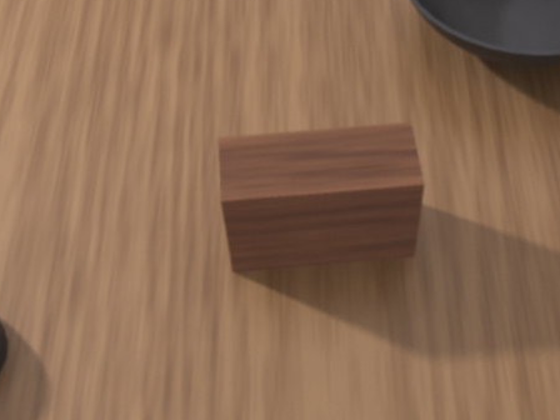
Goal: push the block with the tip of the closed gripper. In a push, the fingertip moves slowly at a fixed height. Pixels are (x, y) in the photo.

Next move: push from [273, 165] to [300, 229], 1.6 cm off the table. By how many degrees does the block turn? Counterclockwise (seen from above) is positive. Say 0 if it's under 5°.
36
